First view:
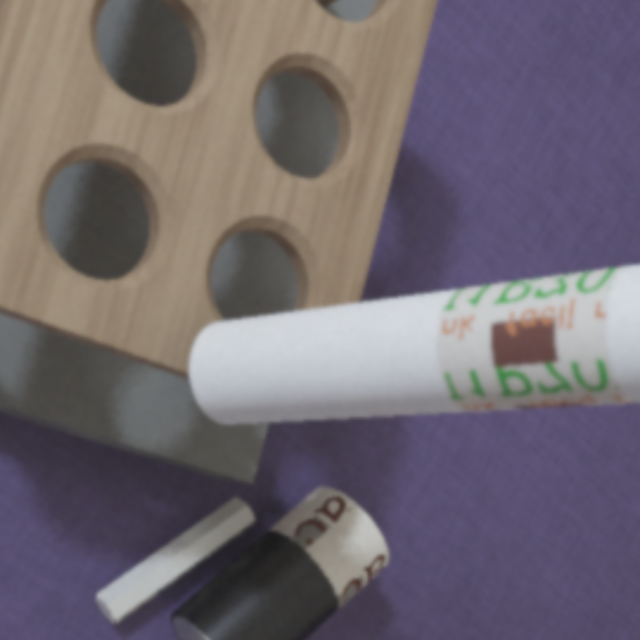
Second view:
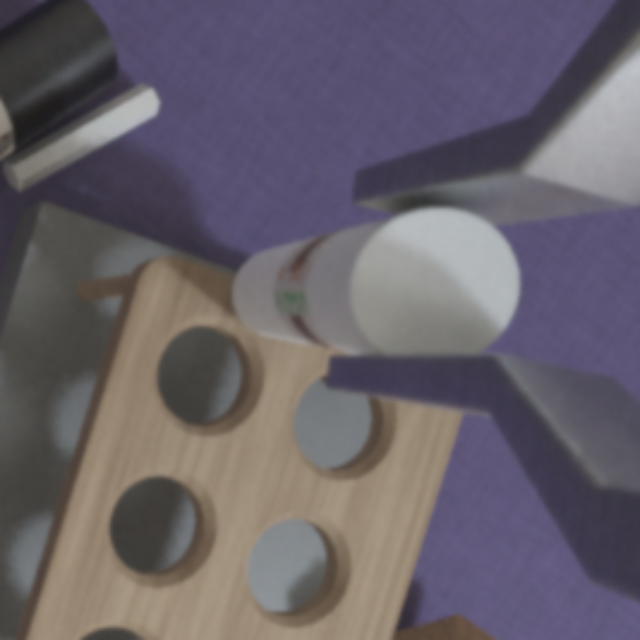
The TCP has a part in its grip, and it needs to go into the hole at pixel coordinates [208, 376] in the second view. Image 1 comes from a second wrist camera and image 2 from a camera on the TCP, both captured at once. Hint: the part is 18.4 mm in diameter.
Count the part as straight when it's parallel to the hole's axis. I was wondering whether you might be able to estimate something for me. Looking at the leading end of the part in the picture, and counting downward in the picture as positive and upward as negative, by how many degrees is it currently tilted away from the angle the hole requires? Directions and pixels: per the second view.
-2°

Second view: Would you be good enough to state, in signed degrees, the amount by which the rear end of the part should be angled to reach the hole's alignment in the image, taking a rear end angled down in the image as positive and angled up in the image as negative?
-2°

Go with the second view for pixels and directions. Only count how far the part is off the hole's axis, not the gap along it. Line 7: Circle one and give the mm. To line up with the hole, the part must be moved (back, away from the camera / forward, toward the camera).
Forward, toward the camera, 12.7 mm

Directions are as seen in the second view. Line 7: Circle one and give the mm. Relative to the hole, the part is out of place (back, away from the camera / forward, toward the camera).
Back, away from the camera, 12.7 mm

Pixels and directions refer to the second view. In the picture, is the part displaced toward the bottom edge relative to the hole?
No

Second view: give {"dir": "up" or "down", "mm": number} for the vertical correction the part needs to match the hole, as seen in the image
{"dir": "down", "mm": 17.1}

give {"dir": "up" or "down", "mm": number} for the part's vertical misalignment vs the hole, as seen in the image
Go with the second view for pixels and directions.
{"dir": "up", "mm": 17.1}

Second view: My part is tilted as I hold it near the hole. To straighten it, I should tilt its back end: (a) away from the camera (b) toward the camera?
a

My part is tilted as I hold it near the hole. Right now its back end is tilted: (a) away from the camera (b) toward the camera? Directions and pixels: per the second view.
b
